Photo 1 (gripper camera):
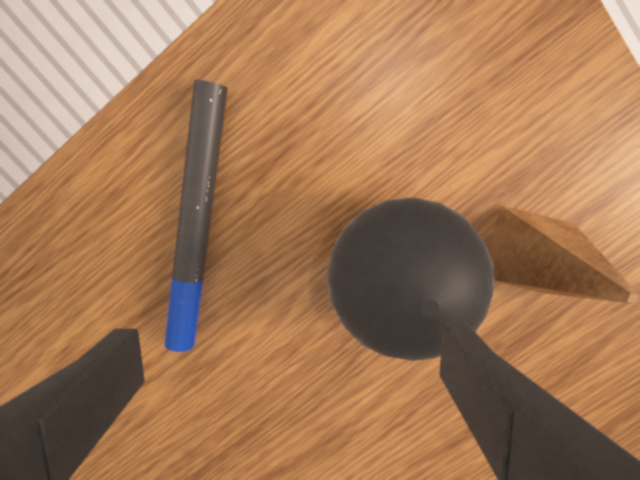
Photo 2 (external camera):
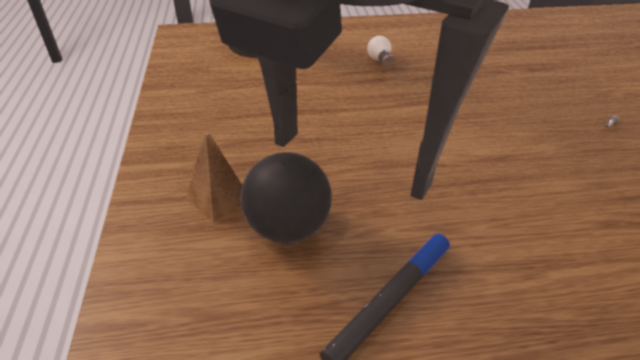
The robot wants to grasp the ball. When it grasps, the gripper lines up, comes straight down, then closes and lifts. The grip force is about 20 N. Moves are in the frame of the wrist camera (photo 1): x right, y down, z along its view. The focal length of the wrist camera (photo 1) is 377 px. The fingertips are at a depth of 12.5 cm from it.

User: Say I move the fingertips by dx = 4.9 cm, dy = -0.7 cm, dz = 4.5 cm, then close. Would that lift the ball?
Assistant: Yes.
